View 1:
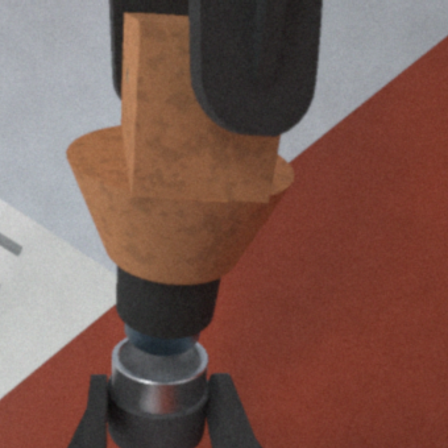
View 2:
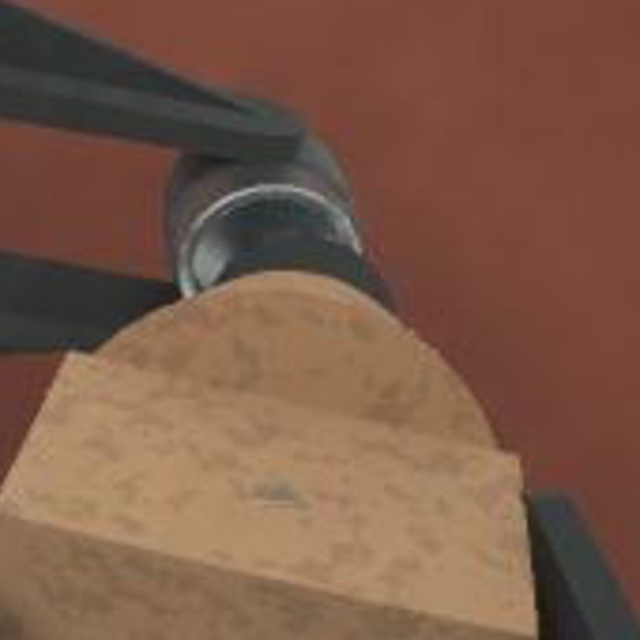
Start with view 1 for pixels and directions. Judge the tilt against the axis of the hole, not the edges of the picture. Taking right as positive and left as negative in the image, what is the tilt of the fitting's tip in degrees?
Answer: -3°

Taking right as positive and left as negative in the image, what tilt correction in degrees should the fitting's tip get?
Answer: 3°

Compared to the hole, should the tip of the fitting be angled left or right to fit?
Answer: Right.

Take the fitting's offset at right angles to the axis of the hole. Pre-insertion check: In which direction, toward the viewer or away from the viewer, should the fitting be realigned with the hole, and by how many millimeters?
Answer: Toward the viewer, 4.8 mm

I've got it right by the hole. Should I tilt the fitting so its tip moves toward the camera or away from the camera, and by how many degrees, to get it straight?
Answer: Tip toward the camera, 11°

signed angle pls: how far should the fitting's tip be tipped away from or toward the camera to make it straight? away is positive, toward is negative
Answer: -11°
